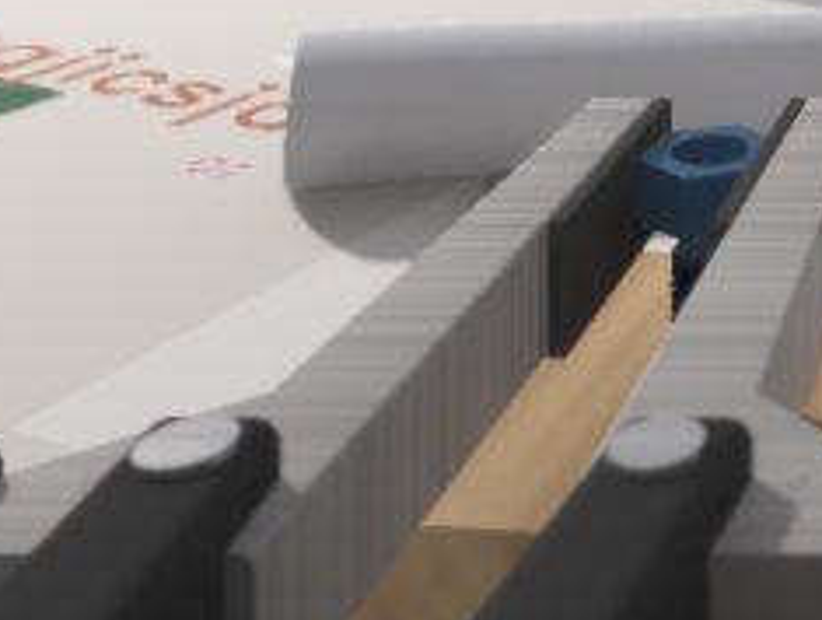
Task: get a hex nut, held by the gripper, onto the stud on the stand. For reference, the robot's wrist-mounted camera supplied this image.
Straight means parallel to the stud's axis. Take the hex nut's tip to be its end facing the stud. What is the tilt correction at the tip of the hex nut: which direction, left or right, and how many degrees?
Right, 2°
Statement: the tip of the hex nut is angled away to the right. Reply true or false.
false
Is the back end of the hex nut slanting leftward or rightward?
It slants rightward.
